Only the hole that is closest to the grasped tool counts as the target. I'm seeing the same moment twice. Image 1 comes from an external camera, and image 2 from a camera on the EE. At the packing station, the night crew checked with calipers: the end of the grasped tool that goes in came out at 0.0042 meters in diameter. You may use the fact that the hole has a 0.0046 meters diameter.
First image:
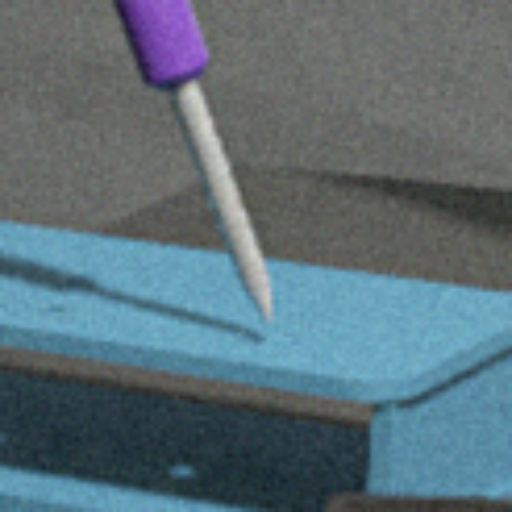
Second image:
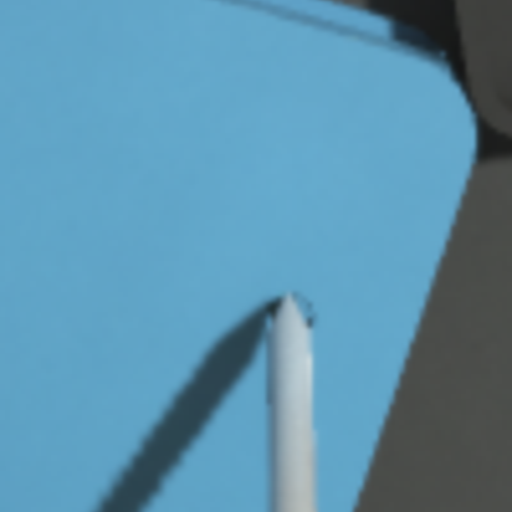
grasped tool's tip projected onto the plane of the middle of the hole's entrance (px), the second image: x=288, y=288
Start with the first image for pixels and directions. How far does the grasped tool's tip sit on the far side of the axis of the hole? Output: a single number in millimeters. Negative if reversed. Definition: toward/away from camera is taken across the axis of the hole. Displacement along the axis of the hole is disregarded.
-0.5
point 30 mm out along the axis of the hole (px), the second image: x=279, y=419
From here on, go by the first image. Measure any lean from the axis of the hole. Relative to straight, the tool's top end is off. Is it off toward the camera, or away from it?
away
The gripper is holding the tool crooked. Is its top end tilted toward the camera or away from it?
away
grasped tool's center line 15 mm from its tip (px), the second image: x=289, y=393
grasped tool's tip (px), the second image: x=287, y=295
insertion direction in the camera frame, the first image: [-0.03, 0.95, 0.30]
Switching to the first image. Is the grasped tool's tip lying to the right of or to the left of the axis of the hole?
right
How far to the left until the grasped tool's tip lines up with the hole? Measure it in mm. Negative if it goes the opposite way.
3.1
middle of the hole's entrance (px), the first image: x=248, y=338
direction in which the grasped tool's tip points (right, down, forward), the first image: [0.34, 0.90, 0.25]
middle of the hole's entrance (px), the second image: x=289, y=317
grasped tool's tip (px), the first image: x=269, y=322
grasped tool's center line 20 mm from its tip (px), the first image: x=222, y=195
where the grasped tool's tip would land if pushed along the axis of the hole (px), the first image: x=269, y=340
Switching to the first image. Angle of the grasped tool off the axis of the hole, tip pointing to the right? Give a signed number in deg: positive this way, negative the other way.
22
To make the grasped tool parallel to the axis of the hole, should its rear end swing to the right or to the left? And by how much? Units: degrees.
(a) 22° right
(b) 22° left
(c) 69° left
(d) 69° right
a
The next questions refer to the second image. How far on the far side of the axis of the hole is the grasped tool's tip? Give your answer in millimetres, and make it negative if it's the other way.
-3.1
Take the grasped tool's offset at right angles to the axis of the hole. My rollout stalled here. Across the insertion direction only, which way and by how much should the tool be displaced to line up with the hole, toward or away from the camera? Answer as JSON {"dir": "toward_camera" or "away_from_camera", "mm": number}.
{"dir": "away_from_camera", "mm": 3.1}
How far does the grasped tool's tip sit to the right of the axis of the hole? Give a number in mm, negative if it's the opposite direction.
-0.4
